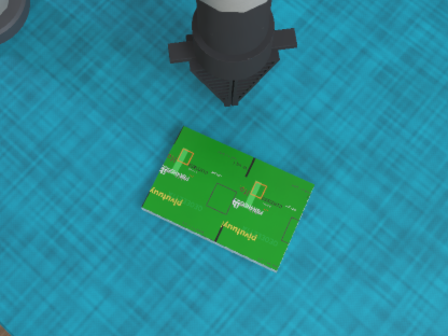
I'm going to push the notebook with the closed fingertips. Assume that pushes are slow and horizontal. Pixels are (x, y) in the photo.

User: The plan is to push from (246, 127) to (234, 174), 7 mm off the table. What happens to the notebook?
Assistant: It slides along with almost no turn.
